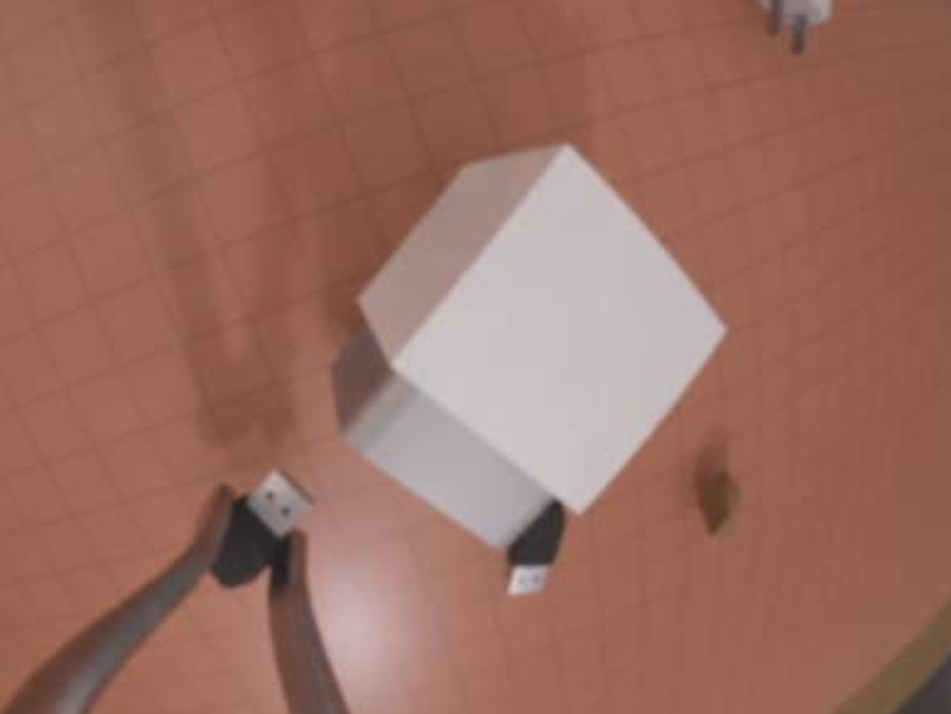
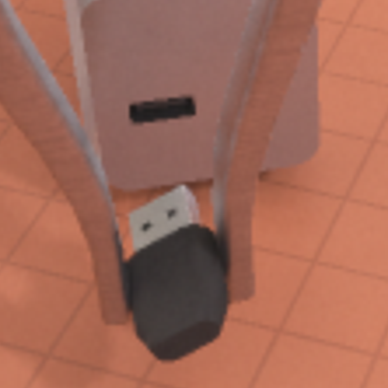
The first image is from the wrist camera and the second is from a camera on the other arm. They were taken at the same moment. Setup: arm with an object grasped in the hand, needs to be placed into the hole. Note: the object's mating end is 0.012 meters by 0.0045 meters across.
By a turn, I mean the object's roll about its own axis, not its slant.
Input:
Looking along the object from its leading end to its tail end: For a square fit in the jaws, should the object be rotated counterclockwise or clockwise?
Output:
Counterclockwise
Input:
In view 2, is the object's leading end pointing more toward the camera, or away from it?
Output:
Away
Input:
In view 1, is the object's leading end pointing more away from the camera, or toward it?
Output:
Toward
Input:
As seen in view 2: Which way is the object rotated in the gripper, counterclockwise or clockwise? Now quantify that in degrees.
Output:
Counterclockwise, 26.4 deg
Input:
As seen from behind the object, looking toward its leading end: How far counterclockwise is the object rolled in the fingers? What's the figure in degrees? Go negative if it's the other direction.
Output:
+26.4
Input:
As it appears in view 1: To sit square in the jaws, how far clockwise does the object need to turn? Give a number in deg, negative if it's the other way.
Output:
-26.4
